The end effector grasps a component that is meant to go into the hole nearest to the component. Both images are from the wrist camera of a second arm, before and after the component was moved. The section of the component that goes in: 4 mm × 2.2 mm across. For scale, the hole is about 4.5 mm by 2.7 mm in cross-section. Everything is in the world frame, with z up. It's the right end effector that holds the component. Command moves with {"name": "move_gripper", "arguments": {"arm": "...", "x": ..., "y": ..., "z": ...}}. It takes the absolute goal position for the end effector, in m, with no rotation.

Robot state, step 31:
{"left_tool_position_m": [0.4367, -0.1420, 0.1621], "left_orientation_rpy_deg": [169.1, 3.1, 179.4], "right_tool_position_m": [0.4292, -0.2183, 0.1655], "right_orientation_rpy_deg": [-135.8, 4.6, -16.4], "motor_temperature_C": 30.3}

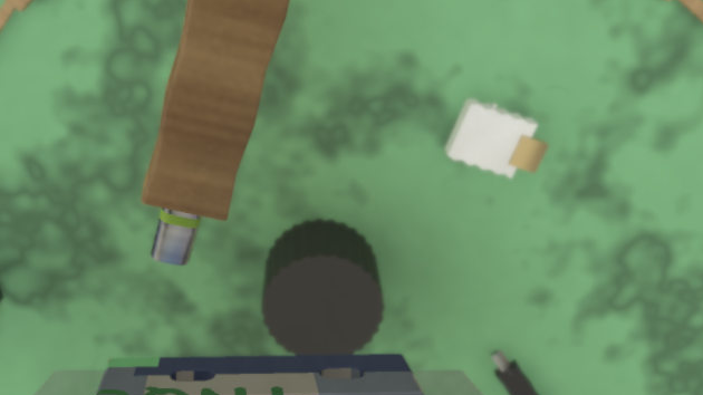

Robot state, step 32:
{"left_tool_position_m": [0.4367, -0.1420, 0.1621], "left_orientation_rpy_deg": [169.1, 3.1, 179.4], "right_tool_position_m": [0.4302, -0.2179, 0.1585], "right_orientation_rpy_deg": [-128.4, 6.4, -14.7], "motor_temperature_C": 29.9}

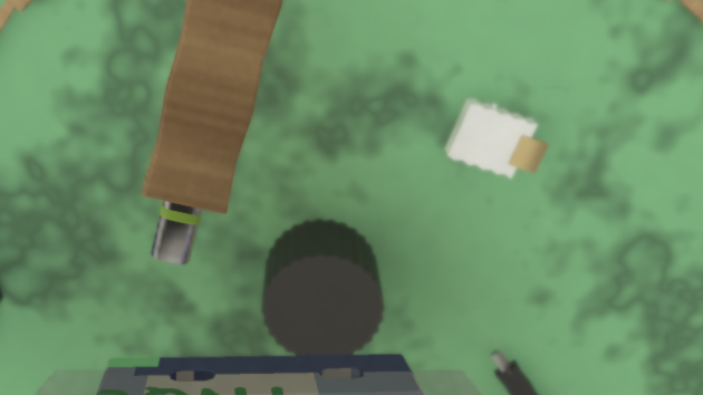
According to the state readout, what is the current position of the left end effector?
[0.4367, -0.1420, 0.1621]
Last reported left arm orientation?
[169.1, 3.1, 179.4]
